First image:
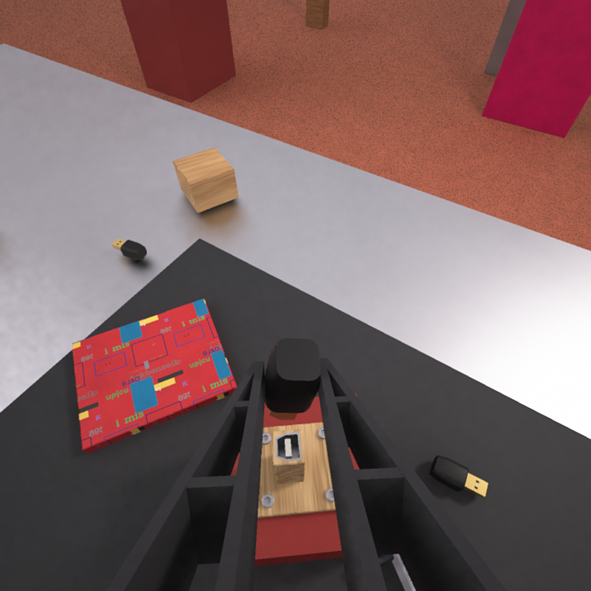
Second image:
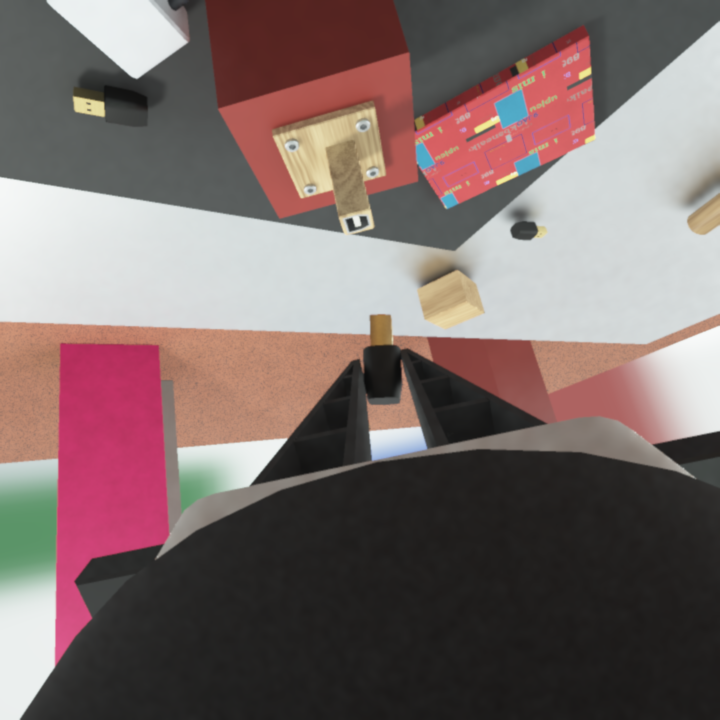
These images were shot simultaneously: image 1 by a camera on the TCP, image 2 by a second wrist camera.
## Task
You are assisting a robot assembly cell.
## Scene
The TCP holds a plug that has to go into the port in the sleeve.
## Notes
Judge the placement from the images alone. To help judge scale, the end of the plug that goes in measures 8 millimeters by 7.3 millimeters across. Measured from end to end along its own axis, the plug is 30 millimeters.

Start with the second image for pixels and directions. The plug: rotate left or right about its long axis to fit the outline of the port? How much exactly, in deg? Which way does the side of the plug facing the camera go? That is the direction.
Left, 2 deg

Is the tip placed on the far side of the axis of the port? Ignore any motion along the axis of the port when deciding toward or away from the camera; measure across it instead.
Yes

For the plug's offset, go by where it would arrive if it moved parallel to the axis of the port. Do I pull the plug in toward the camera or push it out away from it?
Pull it in toward the camera, 0.6 mm.

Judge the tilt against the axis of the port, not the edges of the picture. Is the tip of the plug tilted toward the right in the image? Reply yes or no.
yes

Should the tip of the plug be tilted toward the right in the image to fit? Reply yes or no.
no
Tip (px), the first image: (281, 406)
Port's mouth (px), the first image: (288, 446)
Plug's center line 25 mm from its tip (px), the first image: (295, 367)
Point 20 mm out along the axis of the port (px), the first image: (286, 429)
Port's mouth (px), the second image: (357, 223)
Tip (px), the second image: (381, 318)
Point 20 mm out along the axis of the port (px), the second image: (367, 269)
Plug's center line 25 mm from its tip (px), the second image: (383, 387)
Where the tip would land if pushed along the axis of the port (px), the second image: (359, 223)
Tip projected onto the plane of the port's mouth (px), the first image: (285, 445)
